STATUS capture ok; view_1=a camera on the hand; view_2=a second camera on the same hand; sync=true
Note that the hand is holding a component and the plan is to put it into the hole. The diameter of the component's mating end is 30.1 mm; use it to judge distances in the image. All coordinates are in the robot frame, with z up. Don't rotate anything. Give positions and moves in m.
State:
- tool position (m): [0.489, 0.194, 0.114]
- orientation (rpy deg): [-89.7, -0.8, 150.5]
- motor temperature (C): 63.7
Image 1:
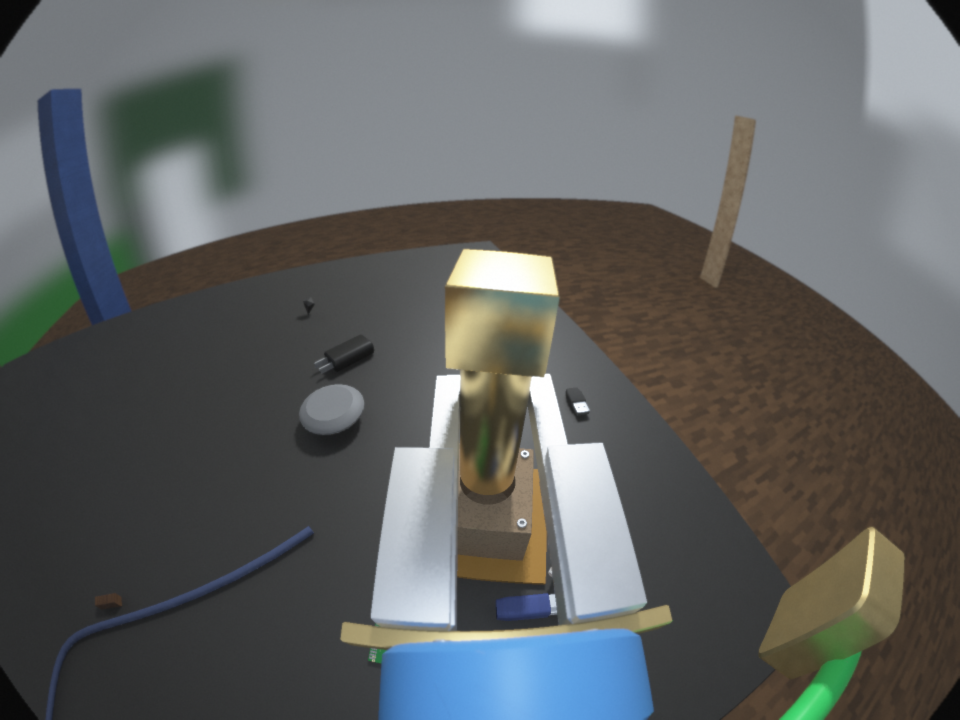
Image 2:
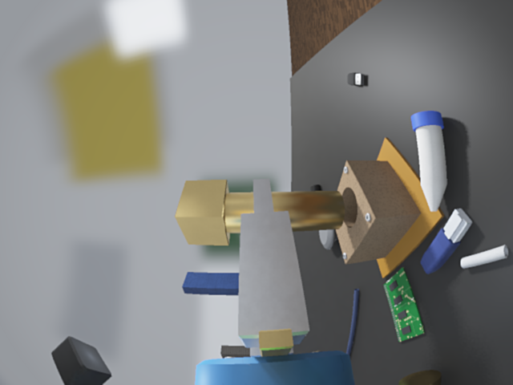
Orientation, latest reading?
[-89.7, -0.8, 150.5]

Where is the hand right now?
[0.489, 0.194, 0.114]
